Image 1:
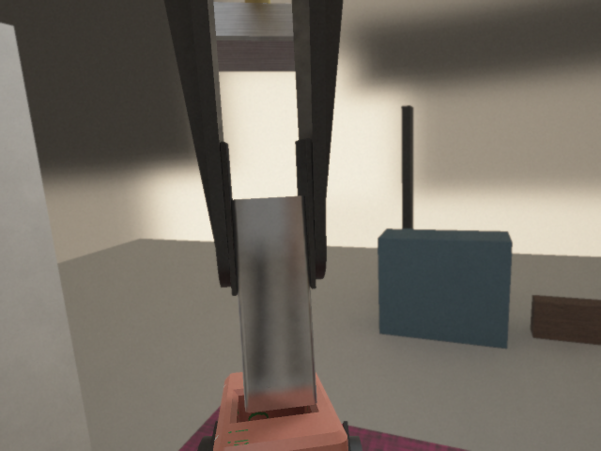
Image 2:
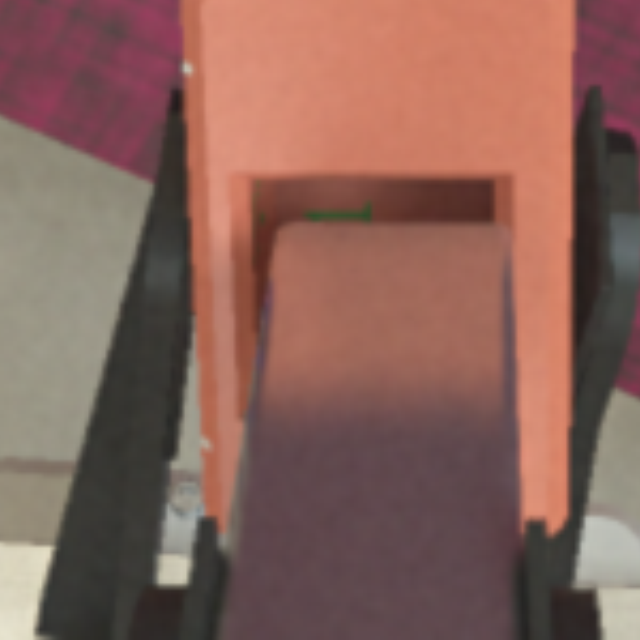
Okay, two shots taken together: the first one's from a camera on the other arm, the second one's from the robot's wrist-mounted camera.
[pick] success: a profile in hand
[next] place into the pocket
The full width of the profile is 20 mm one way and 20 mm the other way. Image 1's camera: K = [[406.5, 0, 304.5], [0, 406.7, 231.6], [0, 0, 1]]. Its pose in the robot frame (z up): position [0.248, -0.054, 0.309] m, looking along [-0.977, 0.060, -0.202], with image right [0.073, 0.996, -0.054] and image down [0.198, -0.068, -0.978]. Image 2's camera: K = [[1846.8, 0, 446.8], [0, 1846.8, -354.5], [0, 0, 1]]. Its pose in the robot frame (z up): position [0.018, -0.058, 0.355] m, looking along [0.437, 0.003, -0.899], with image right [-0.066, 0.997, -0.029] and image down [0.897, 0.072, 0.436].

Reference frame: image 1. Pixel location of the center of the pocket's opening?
(272, 399)
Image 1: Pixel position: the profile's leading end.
(279, 393)
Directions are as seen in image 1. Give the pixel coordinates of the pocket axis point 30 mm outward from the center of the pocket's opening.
(265, 299)
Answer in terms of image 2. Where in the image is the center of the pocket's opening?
(372, 298)
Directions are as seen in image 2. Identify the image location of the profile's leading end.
(395, 324)
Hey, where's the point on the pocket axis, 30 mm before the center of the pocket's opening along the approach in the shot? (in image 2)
(349, 546)
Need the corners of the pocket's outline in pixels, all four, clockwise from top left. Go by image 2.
(247, 188), (494, 189), (494, 404), (254, 403)
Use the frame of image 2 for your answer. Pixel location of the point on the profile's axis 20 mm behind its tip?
(385, 495)
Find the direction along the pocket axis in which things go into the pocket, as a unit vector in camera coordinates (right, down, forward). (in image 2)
[0.01, -0.24, 0.97]
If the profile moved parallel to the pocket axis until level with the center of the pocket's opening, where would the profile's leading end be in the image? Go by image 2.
(396, 309)
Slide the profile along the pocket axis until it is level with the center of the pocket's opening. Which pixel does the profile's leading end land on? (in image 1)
(279, 400)
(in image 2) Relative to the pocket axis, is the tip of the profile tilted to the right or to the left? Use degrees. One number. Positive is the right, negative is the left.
0
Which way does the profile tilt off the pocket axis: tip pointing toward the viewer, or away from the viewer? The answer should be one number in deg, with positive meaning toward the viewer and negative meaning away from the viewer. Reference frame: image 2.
3
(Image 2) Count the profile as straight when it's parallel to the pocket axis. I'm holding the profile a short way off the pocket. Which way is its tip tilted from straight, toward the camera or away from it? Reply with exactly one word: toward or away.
toward
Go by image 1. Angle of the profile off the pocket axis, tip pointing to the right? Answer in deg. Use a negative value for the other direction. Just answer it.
0
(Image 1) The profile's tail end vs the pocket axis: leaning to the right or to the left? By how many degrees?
0°
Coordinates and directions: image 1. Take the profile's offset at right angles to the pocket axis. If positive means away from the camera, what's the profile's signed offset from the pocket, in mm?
-1 mm
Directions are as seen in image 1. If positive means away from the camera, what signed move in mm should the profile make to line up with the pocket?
+1 mm
